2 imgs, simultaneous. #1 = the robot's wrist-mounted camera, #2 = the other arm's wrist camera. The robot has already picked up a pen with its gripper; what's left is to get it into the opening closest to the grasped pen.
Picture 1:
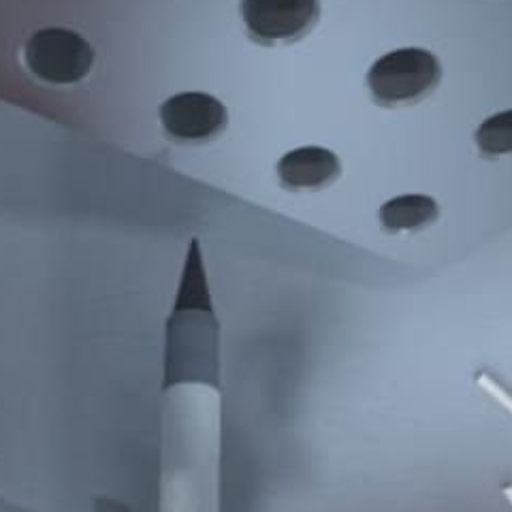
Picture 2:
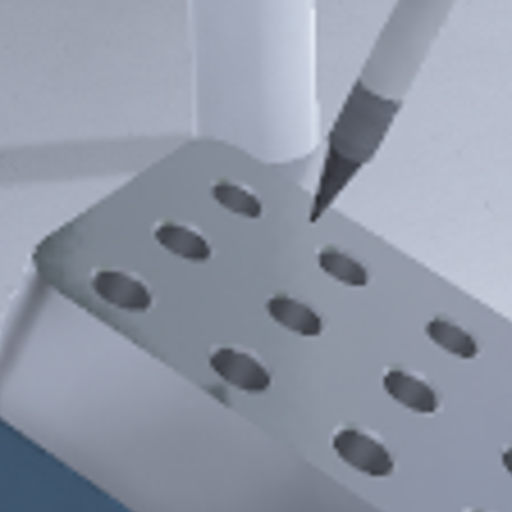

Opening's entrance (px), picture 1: (191, 119)
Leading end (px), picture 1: (194, 239)
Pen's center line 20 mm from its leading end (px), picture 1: (192, 354)
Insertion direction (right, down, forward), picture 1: [0.00, -0.92, 0.39]
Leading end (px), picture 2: (311, 221)
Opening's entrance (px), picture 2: (242, 366)
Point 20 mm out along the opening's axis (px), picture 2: (292, 277)
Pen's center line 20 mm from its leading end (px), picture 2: (363, 121)
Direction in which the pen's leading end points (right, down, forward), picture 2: [-0.35, 0.78, 0.52]
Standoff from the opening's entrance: 0.028 m
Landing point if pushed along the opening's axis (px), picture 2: (240, 349)
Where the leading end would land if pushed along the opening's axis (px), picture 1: (192, 98)

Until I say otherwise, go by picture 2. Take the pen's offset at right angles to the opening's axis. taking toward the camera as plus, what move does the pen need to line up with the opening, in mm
+4 mm

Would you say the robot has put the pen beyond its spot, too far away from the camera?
Yes

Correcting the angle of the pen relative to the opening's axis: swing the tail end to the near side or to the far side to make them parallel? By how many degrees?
1° to the far side

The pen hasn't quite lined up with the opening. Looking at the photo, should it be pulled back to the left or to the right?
It should be pulled back to the right.

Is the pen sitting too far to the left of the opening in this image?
Yes

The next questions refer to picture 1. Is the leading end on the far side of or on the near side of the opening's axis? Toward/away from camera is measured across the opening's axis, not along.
Near side

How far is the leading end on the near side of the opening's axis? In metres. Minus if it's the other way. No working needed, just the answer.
+0.005
